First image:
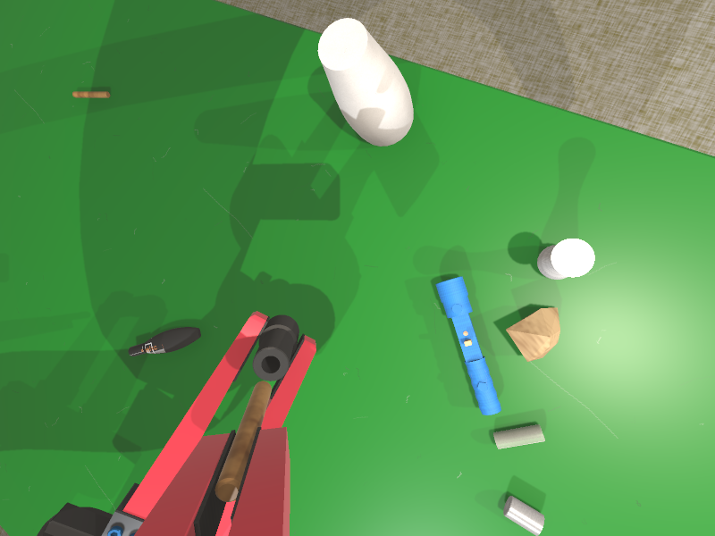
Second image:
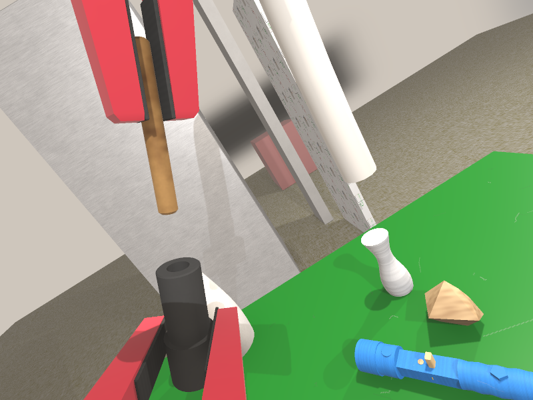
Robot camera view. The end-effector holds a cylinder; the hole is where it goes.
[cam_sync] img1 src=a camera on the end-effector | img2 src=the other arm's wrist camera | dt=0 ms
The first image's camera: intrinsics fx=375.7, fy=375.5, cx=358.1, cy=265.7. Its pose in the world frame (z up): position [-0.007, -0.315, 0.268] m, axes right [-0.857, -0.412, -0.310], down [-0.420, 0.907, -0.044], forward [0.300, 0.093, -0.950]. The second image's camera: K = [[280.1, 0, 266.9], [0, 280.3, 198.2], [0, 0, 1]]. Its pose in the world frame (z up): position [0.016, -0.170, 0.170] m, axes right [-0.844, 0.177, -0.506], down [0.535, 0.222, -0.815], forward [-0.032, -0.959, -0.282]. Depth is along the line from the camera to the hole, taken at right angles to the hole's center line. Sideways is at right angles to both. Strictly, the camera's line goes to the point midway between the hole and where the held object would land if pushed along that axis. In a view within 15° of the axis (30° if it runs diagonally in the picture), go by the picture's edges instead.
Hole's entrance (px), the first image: [270, 364]
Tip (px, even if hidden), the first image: [263, 388]
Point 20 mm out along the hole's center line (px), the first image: [262, 389]
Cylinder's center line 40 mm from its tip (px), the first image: [235, 471]
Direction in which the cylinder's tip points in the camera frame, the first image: [-0.09, -0.15, 0.98]
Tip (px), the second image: [168, 212]
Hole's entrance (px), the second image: [178, 266]
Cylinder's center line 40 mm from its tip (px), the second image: [142, 66]
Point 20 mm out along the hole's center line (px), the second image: [167, 205]
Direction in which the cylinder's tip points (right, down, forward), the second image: [0.09, 0.97, 0.25]
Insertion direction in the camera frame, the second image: [0.09, 0.97, 0.24]
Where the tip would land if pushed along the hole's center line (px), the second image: [178, 267]
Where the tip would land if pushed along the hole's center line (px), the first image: [270, 366]
